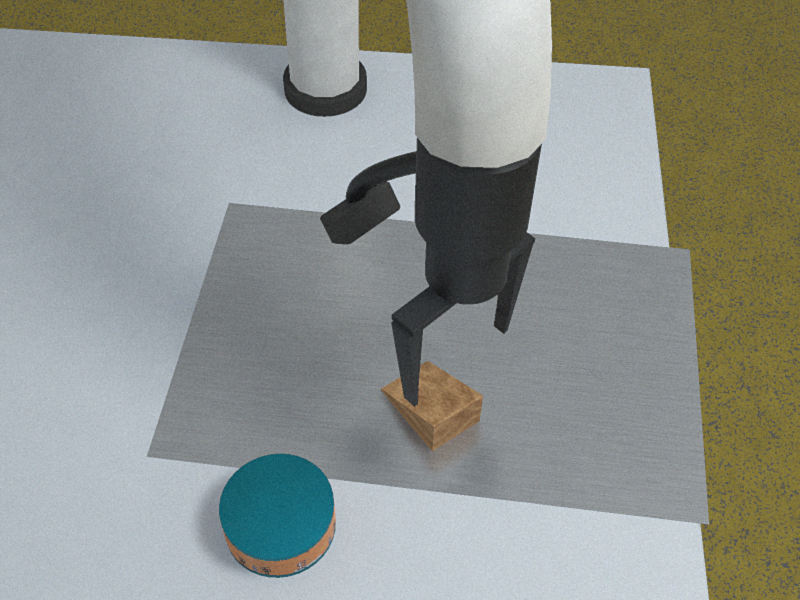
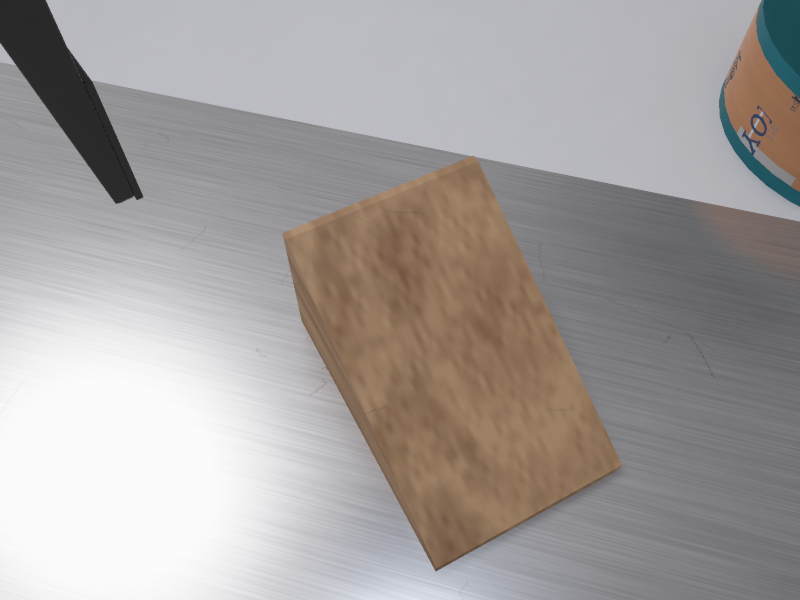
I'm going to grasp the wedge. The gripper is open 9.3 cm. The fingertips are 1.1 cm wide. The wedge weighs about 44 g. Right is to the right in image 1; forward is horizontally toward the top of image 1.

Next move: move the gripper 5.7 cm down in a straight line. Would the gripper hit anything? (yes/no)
no
